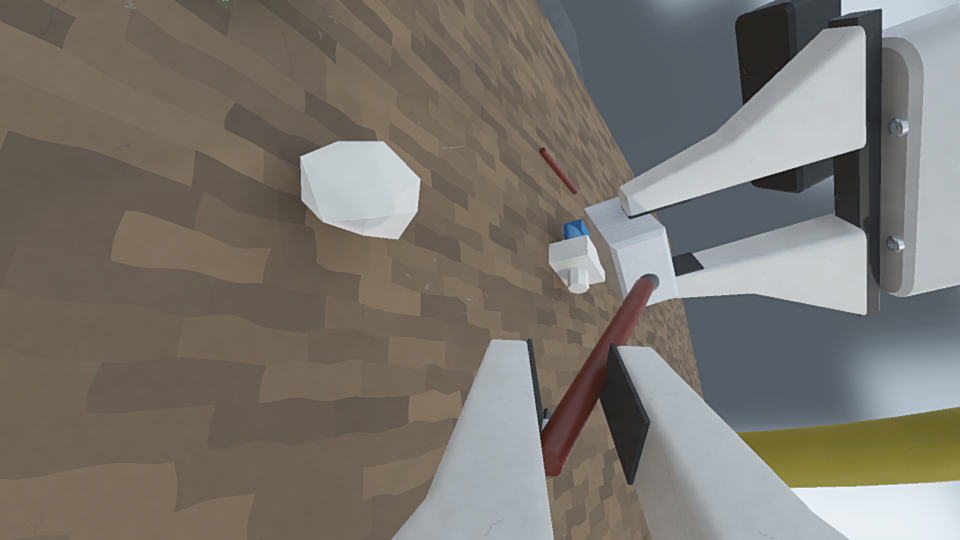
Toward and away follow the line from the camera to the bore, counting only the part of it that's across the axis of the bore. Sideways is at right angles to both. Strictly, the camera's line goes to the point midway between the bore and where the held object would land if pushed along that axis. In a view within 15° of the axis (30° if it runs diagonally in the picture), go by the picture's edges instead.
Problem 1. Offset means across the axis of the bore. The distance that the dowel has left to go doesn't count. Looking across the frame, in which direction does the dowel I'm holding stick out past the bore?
To the left.
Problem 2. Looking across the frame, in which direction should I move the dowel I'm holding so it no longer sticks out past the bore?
To the right.
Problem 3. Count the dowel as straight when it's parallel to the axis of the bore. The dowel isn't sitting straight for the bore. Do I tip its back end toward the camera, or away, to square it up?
Away
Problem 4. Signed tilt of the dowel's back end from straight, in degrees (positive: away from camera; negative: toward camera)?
-21°
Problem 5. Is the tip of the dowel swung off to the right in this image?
Yes.
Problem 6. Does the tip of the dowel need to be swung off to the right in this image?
No.
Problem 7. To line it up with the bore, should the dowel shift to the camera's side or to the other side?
the other side
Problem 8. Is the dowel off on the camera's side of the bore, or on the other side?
the camera's side
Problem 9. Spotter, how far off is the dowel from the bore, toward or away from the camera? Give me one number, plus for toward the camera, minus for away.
+8.1 mm
